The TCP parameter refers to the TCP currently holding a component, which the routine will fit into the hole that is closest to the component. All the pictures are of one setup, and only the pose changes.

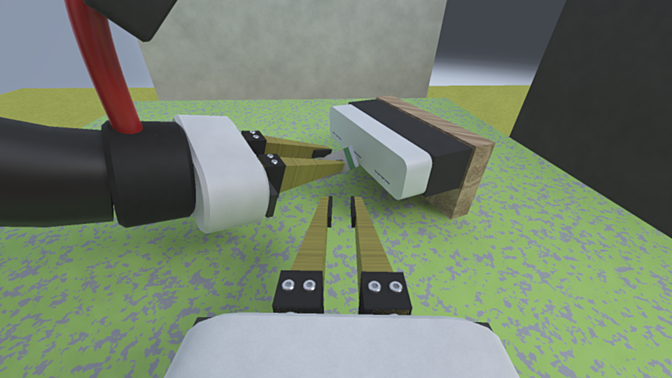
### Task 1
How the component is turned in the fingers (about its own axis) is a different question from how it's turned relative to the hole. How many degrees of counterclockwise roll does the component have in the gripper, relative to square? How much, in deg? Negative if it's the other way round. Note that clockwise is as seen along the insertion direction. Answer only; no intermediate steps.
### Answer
-15

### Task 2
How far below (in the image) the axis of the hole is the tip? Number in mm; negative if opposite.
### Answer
1.8

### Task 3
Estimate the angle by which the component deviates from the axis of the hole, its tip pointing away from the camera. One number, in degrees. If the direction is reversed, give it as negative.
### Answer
-28
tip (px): (355, 155)
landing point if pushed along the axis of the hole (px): (358, 155)

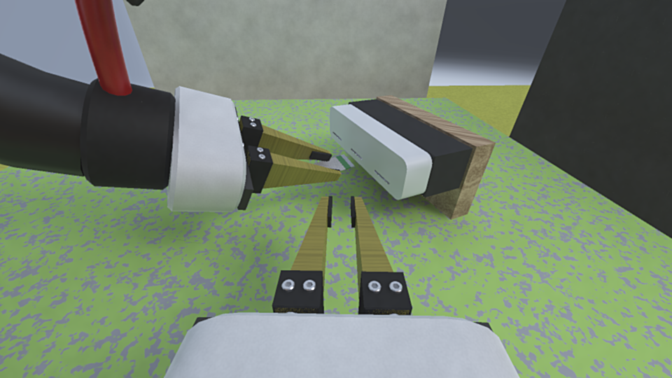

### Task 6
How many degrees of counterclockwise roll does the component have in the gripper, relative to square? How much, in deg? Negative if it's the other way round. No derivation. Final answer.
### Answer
11

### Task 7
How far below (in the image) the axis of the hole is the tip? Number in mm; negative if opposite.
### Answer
5.2

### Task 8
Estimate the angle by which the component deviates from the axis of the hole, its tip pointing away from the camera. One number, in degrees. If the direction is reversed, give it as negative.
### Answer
-3
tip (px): (349, 160)
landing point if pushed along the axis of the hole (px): (357, 158)

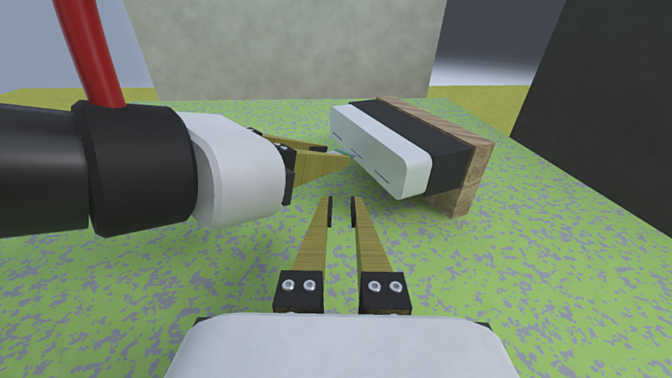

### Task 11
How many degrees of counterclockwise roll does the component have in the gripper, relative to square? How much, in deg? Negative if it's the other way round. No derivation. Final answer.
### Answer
0

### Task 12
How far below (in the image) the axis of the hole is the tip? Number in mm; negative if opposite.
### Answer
-3.5

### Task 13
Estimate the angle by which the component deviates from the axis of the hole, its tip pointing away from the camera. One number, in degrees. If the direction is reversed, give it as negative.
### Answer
20
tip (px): (348, 151)
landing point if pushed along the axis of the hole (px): (356, 150)

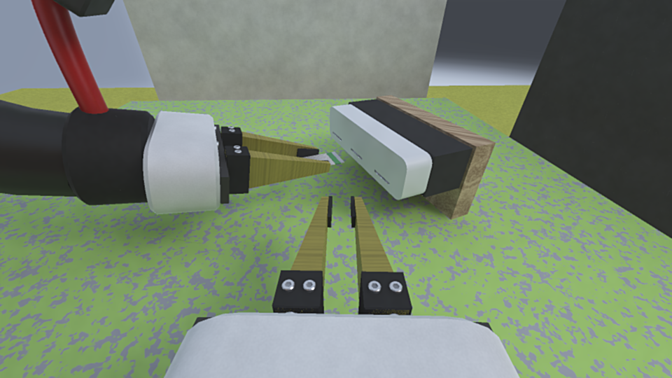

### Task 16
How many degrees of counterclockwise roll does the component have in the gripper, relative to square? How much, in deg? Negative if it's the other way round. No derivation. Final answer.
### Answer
0

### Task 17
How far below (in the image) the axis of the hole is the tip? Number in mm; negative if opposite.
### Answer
0.0

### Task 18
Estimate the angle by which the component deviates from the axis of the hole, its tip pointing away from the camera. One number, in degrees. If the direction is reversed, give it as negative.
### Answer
0
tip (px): (339, 157)
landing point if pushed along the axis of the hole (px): (356, 153)

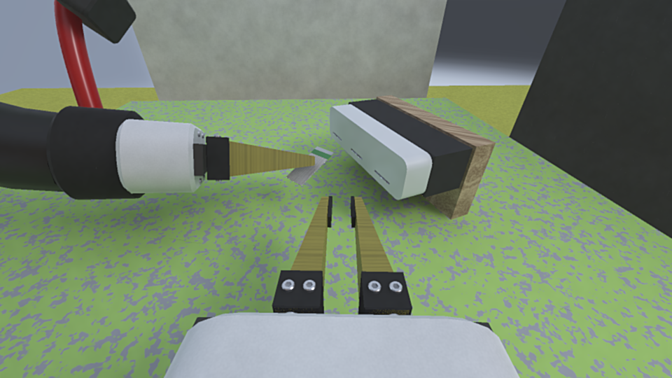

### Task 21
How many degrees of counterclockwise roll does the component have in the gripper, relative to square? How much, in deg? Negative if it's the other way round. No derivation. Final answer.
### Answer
-26

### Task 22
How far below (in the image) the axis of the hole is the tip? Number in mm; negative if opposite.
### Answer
-9.9

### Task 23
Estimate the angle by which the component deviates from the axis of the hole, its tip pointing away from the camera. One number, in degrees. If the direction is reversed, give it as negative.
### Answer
8
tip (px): (325, 149)
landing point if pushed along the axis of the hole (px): (355, 144)

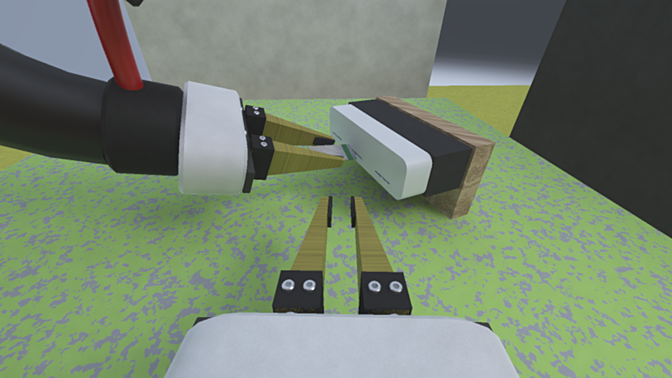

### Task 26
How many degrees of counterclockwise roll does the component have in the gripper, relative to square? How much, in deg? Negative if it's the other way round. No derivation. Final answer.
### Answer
0

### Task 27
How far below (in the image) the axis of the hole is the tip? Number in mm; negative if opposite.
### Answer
-3.0
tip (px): (352, 151)
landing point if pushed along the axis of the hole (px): (353, 151)

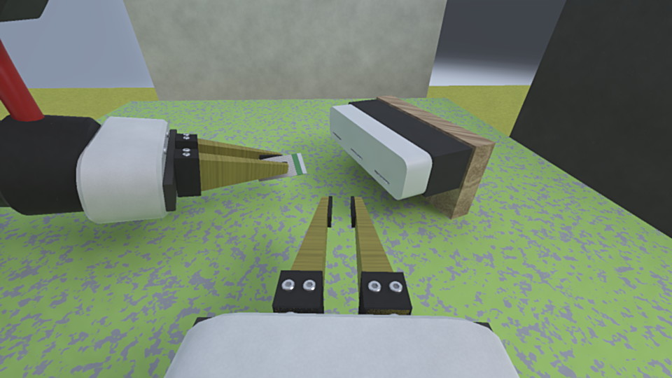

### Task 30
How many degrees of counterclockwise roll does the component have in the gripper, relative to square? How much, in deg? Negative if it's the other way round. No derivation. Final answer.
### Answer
-29

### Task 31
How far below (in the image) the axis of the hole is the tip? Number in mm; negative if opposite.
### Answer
-0.7

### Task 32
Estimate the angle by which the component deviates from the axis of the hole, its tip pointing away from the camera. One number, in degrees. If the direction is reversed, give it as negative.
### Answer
-2
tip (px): (303, 163)
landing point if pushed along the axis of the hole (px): (353, 153)

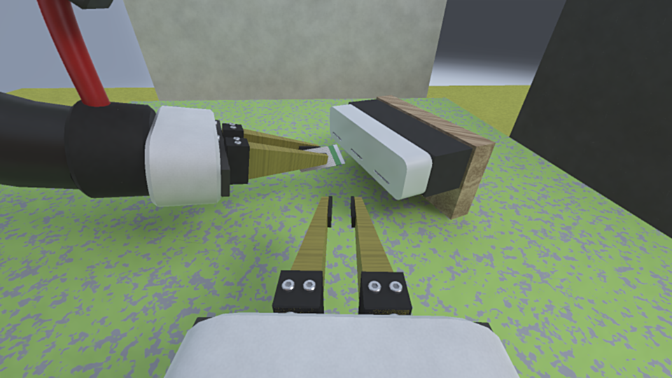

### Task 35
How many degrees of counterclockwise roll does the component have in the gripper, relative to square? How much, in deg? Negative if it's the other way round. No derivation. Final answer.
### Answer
-27

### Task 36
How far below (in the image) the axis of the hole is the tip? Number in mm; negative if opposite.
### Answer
-2.8

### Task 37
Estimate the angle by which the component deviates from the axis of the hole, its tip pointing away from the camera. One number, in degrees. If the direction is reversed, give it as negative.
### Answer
0
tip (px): (340, 154)
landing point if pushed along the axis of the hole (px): (356, 151)
